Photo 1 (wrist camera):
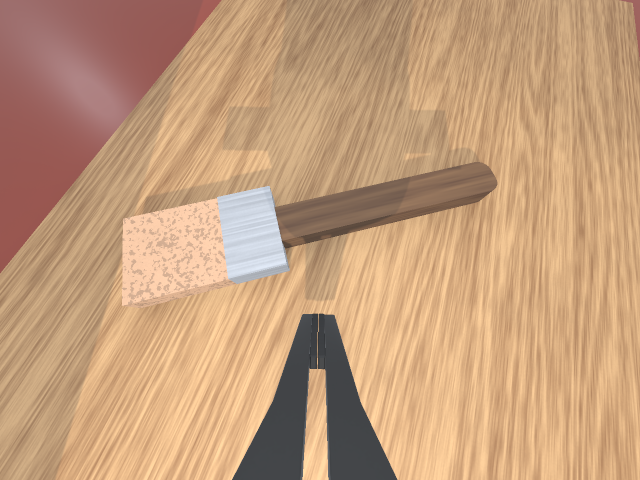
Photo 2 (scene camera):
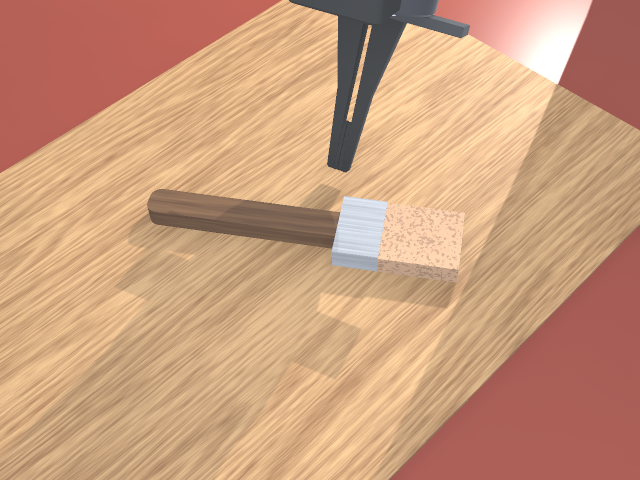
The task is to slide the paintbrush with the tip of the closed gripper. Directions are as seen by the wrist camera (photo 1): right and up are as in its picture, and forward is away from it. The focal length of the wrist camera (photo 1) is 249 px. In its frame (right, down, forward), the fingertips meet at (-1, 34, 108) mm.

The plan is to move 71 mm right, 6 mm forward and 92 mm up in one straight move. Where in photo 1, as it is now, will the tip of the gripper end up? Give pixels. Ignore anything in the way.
(472, 113)

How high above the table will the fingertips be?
34 mm

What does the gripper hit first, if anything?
Nothing

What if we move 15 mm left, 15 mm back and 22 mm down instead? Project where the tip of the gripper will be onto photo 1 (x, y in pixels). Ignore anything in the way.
(276, 388)

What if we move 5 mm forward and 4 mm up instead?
(318, 304)
